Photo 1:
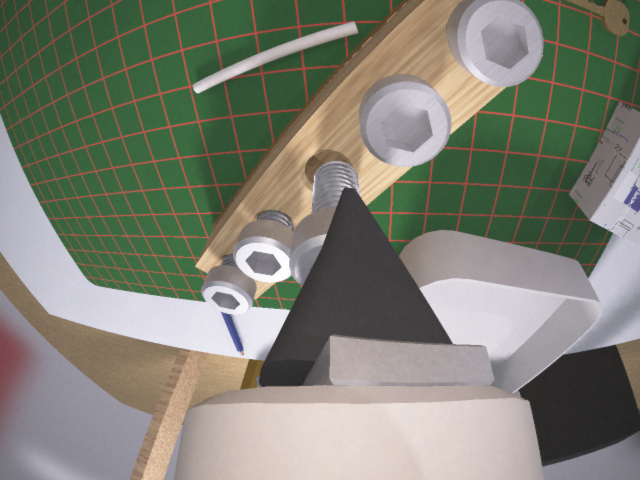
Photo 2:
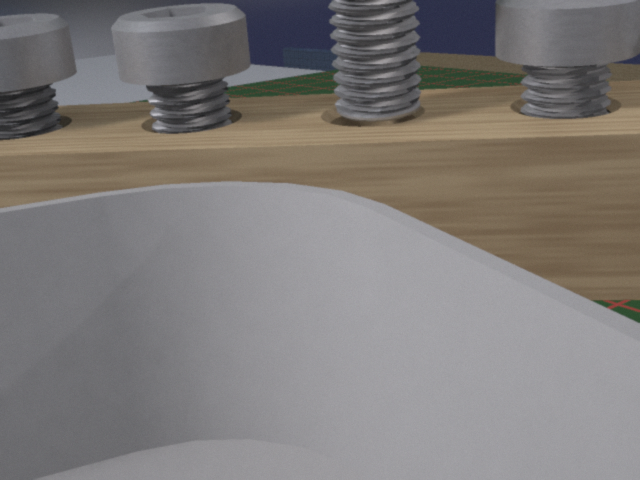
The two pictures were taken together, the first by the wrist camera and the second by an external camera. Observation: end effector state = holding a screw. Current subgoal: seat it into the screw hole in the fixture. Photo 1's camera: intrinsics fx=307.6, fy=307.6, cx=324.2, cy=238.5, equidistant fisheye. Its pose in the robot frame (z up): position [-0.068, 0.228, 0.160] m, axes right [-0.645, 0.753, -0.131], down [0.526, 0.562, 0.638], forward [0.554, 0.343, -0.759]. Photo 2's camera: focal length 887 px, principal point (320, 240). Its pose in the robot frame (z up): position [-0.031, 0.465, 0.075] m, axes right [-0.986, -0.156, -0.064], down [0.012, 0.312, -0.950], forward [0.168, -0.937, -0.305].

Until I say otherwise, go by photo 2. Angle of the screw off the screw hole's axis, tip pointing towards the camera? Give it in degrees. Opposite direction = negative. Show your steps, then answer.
Tip at (378, 109)
20 mm back along its center line: (374, 21)
If it were straight, that would be at (374, 20)
The difference has a component of 0.8 px towards the camera
At about 0.67 px/mm, that's 0.8 / 0.67 = 1.2 mm
Its tail end leans asin(1.2 / 20) = 3° that way, so its tip points away from the camera
Final answer: -3

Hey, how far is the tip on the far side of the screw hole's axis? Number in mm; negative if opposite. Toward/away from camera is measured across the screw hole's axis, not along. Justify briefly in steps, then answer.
Photo 2: tip at (378, 109), screw hole at (372, 112)
Photo 1: tip at (336, 178), screw hole at (326, 173)
Let g be the gap along the axis, d the offset away from photo 2's camera, and s the offset to the right in photo 2
s ≈ 1.4 mm
In photo 2 it looks 0.8 mm out along the axis: 0.97 g + 0.24 d = 0.8
In photo 1 it looks 4.4 mm across the axis (right is positive): -0.89 d + 0.47 s = 4.4
Solving: g = 1.9 mm, d = -4.2 mm
Final answer: -4.2
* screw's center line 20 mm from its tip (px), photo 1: (336, 206)
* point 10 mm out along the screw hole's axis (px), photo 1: (325, 185)
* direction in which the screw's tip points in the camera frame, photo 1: [0.02, -0.70, 0.71]
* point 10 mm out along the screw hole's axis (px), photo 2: (370, 70)
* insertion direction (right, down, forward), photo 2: [0.07, 0.93, 0.37]
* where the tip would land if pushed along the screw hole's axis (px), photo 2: (378, 117)
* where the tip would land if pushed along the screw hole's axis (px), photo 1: (336, 176)

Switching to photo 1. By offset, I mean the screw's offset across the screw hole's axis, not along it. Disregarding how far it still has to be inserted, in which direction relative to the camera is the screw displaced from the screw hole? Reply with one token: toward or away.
away

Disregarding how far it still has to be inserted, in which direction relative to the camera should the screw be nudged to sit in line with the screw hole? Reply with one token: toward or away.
toward
